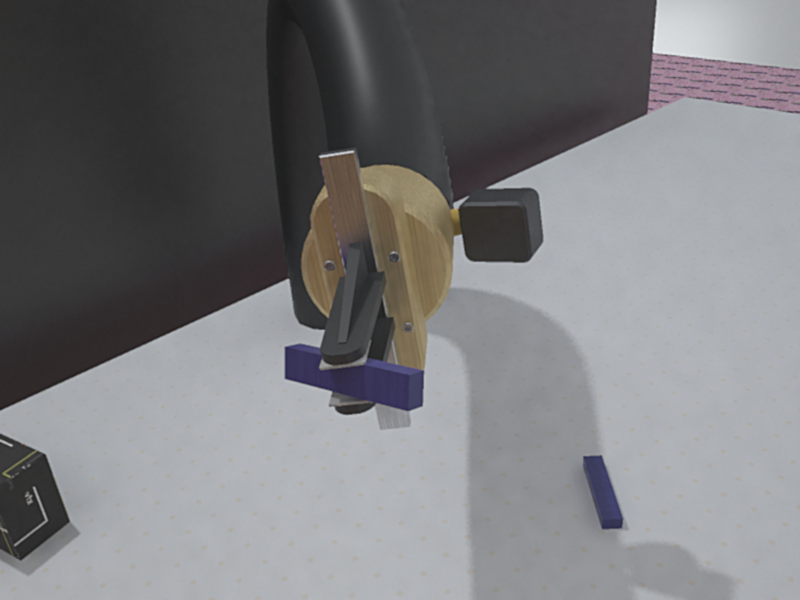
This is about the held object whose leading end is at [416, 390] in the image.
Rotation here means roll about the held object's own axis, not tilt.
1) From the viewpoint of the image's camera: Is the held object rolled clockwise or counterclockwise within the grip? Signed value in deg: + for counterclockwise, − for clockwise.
-19
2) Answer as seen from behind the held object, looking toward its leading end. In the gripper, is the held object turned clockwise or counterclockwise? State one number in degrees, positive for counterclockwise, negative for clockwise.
19
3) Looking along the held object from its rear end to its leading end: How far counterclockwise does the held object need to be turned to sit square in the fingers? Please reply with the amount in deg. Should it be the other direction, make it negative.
-19
